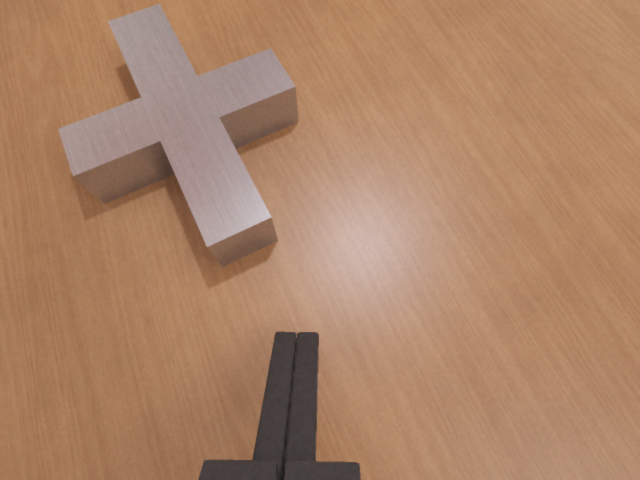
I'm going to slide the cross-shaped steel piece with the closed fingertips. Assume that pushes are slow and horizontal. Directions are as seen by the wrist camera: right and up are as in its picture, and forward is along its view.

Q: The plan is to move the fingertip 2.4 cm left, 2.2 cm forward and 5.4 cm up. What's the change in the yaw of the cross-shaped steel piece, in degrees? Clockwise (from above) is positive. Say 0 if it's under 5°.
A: 0
